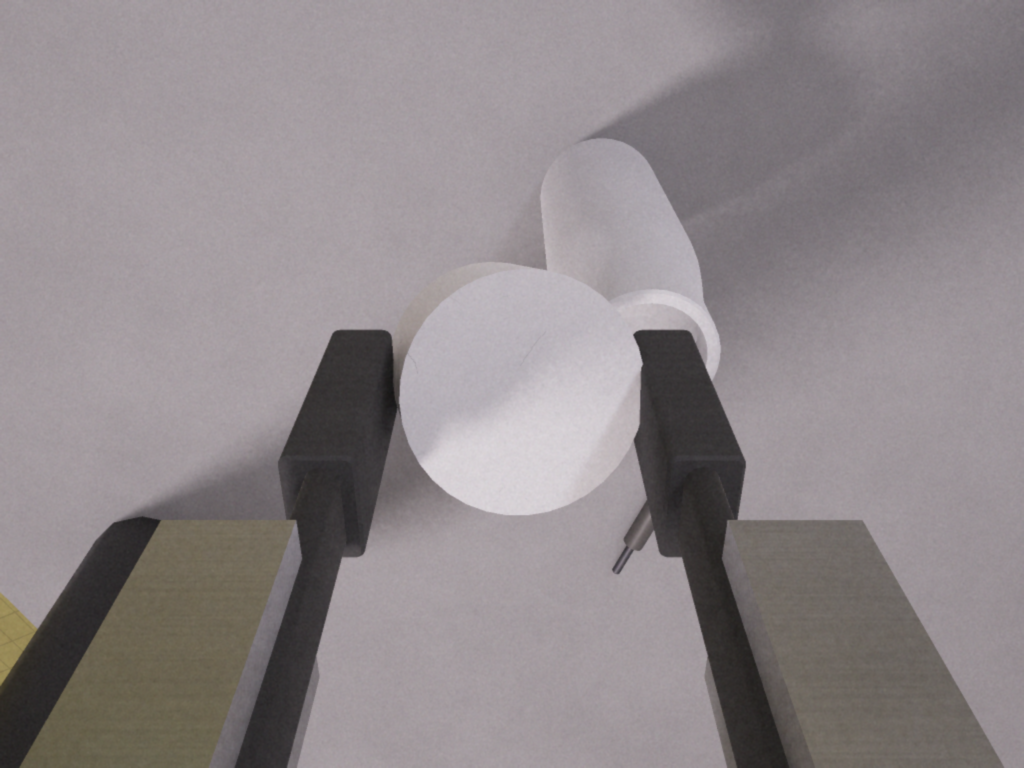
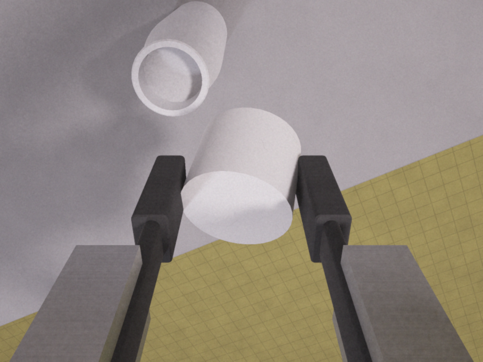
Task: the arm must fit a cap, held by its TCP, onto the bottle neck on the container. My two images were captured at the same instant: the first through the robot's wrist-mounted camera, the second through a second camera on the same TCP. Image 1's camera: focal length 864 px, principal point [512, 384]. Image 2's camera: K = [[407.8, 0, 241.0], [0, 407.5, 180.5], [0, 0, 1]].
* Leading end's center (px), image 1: [491, 364]
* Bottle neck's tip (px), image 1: [646, 358]
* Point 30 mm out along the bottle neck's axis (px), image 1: [667, 426]
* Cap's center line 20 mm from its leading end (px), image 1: [511, 382]
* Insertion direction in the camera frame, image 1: [0.00, -0.48, 0.88]
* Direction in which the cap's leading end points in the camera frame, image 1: [-0.19, -0.17, 0.97]
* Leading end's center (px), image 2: [251, 147]
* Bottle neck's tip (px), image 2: [170, 79]
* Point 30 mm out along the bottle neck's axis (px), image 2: [158, 100]
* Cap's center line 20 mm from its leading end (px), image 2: [241, 185]
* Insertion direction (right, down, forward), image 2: [0.00, -0.48, 0.88]
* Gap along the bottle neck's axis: 35.2 mm
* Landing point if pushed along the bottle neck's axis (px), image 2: [249, 116]
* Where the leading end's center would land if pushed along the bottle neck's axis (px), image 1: [494, 291]
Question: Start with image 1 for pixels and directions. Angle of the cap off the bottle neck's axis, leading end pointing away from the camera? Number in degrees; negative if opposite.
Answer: 17
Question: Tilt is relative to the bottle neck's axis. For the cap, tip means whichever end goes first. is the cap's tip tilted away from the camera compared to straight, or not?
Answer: yes
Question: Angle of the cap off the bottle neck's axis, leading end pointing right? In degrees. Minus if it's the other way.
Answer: -14
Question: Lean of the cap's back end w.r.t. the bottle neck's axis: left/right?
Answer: Right
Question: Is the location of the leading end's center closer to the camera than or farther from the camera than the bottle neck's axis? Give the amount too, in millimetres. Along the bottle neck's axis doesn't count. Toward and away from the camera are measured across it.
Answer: 22.5 mm closer
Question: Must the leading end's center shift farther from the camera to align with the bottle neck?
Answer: Yes
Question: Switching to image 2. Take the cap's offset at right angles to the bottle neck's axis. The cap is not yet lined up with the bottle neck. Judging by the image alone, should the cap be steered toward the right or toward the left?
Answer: Toward the left
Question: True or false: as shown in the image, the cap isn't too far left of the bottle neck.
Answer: True
